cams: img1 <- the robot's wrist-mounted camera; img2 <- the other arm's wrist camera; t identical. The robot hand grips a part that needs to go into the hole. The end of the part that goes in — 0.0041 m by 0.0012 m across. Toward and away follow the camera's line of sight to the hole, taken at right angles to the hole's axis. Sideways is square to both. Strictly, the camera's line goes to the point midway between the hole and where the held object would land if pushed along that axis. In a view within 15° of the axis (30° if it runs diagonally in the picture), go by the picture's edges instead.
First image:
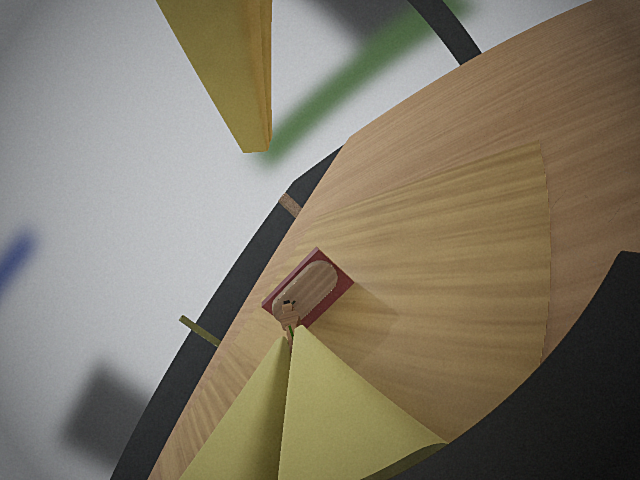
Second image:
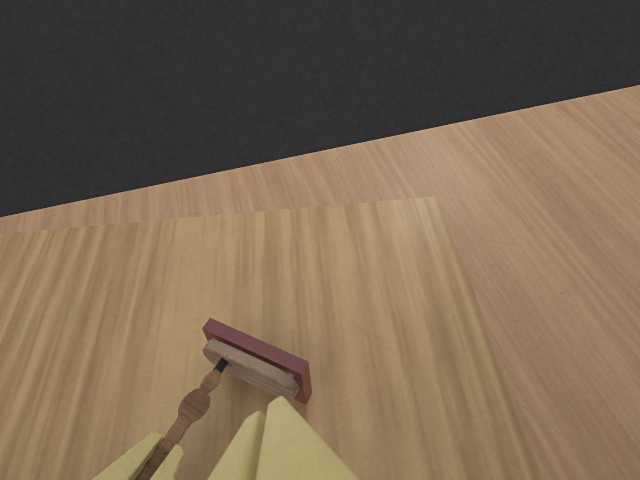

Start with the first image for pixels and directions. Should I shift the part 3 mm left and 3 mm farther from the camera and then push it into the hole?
Not yet. That move goes the wrong way. Swing the part's tail end 3° farther from the camera, pivoting on its tip. Roll it 33° counterclockwise, as seen from its tail end. Shift the part 3 mm right and 3 mm farther from the camera. Then push it straight in.
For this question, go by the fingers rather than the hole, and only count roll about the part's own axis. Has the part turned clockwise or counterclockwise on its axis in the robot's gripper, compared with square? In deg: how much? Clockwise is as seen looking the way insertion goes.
Unclear from this view: probably between 57° clockwise and 15° clockwise. A closer look or another angle would help.
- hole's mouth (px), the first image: (292, 303)
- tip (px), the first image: (286, 301)
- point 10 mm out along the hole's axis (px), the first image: (294, 311)
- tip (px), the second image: (225, 359)
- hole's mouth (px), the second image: (229, 364)
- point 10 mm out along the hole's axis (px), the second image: (217, 383)
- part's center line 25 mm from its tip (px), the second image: (193, 407)
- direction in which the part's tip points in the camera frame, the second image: [0.43, -0.66, 0.62]
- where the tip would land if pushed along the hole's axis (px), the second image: (225, 359)
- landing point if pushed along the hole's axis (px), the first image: (286, 301)
